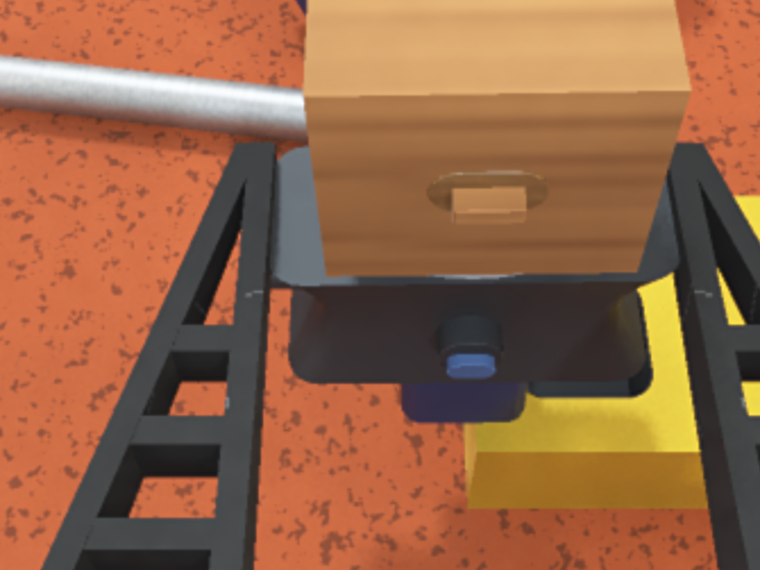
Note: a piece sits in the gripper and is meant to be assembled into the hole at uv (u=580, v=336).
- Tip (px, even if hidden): [461, 368]
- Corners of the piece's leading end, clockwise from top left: [402, 317], [515, 316], [522, 422], [404, 423]
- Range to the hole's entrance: 16.6 cm
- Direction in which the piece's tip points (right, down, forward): [0.03, 0.57, 0.82]
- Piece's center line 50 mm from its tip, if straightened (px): [488, 133]
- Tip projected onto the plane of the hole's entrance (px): [458, 387]
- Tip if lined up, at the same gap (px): [585, 316]
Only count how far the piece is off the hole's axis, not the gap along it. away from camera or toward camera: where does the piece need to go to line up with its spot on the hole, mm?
away from camera, 12 mm
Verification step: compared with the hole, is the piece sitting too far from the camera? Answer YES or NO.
NO
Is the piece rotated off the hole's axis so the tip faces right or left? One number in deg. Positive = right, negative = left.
+1
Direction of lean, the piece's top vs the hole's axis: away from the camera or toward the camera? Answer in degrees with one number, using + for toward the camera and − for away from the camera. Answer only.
+1
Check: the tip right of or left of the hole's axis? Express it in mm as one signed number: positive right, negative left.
-15
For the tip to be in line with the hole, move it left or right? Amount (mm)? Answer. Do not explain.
Right, 15 mm
